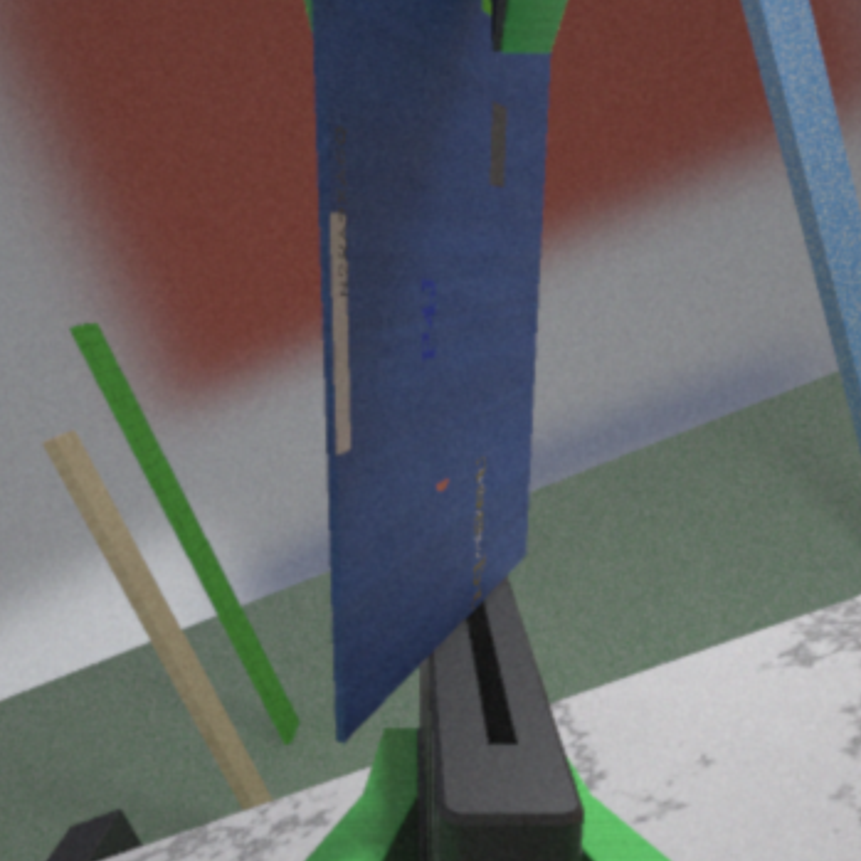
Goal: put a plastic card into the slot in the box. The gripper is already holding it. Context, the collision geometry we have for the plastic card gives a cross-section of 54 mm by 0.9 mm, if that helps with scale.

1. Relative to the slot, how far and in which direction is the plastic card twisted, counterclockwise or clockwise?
It's twisted 23.8° clockwise.
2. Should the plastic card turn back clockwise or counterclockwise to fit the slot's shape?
counterclockwise
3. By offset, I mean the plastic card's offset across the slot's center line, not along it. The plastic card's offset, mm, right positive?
-2.6 mm
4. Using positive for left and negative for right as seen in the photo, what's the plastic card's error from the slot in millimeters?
+2.6 mm
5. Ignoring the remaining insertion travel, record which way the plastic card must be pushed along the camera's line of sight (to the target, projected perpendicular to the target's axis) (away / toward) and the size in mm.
Away, 3.3 mm
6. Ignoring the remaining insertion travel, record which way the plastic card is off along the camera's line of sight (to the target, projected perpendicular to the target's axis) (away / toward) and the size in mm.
Toward, 3.3 mm
